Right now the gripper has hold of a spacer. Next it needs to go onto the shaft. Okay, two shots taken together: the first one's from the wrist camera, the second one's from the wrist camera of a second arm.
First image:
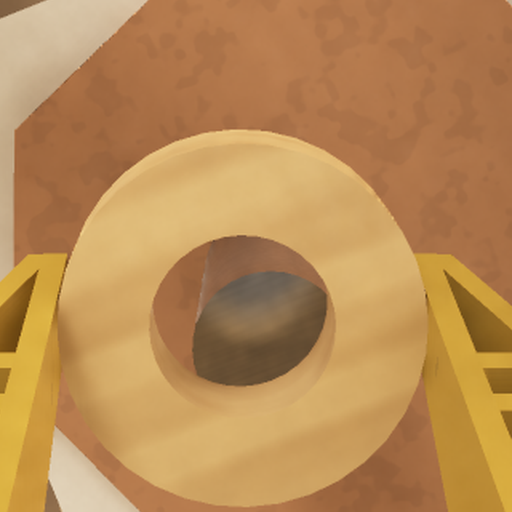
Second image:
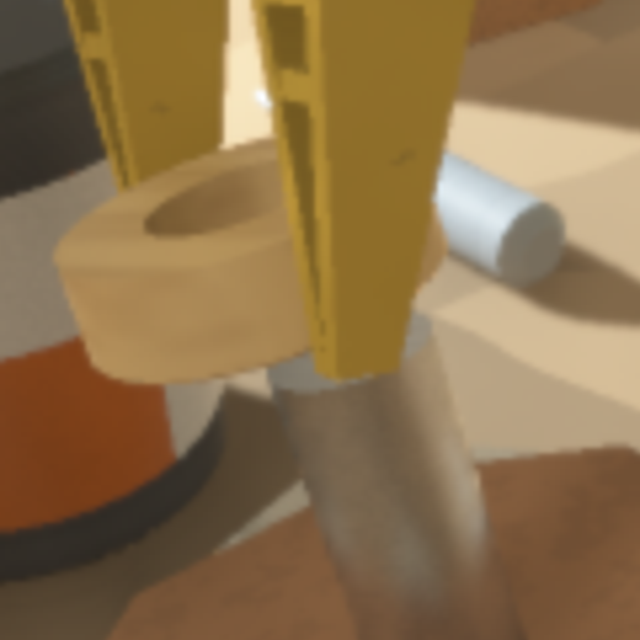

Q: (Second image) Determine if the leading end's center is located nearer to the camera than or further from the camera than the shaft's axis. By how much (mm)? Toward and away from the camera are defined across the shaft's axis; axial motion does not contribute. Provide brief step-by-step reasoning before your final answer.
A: The second image: leading end at (268, 298), shaft at (348, 348)
The first image: leading end at (240, 301), shaft at (271, 349)
Let g be the gap along the axis, d the offset away from the second image's camera, and s the offset to the right in the second image
s ≈ -4.2 mm
In the second image it looks 4.8 mm out along the axis: 0.92 g + 0.39 d + 0.01 s = 4.8
In the first image it looks -2.2 mm across the axis (right is positive): 0.92 d - 0.39 s = -2.2
Solving: g = 7.0 mm, d = -4.2 mm
Final answer: Nearer, 4.2 mm
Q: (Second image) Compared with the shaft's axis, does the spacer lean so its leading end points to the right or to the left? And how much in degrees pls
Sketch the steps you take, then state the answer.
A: Leading end at (268, 298)
10 mm back along its center line: (222, 161)
If it were straight, that would be at (223, 163)
The difference has a component of 0.5 px to the left
At about 15.23 px/mm, that's 0.5 / 15.23 = 0.0 mm
Its back end leans asin(0.0 / 10) = 0° that way
Final answer: 0°
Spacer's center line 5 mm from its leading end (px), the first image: (241, 318)
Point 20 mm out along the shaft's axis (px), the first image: (273, 428)
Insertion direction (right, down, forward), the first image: [0.04, -0.09, 1.00]
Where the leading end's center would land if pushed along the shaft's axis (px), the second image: (298, 389)
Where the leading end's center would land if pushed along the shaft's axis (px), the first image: (241, 280)
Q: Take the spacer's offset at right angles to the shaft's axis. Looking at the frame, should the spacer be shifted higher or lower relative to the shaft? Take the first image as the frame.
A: Lower
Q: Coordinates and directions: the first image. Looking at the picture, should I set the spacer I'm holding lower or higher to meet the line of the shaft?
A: lower
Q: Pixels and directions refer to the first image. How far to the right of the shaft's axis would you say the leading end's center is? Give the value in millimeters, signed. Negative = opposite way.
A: -2.3
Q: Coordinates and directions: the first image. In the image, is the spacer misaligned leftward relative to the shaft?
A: Yes
